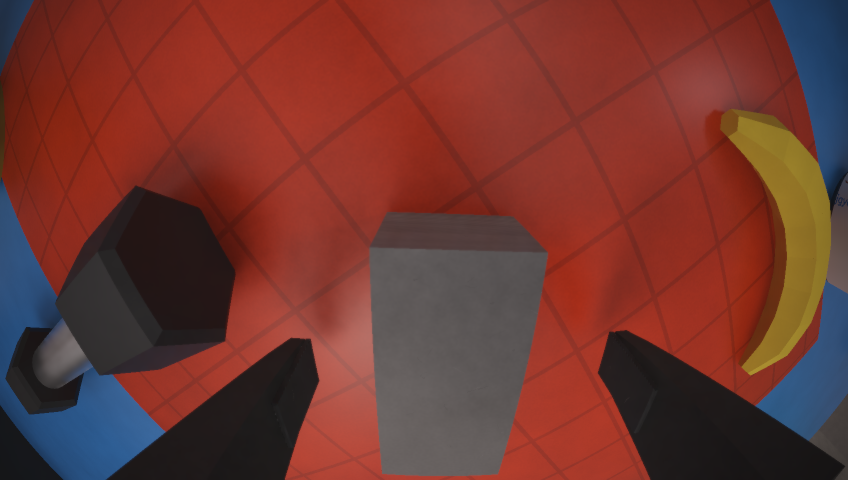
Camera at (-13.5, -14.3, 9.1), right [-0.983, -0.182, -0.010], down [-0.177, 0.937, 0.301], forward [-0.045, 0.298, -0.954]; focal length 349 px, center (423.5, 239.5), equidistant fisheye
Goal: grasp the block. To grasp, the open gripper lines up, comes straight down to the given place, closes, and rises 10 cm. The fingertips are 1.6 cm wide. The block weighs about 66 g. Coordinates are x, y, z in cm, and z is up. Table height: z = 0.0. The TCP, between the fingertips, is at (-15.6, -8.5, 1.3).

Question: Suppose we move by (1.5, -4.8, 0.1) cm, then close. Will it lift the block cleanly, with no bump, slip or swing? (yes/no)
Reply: no

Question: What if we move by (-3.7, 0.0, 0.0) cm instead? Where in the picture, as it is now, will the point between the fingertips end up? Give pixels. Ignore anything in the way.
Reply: (579, 373)

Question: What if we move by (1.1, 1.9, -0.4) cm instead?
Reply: (414, 397)
